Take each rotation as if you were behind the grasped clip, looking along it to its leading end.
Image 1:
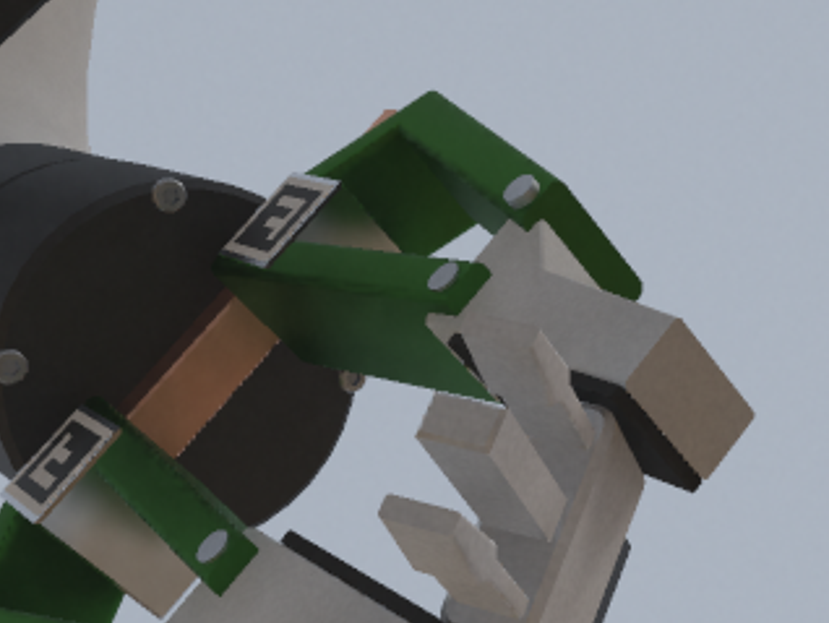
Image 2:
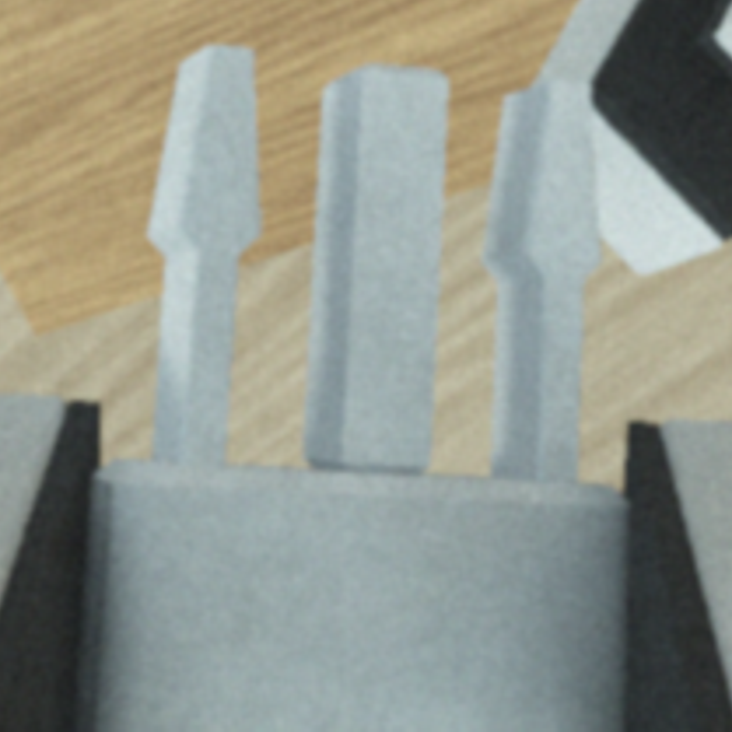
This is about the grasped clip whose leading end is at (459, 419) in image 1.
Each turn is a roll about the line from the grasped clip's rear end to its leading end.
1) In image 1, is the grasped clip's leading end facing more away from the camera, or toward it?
Toward
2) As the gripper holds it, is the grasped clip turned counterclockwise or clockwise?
Clockwise
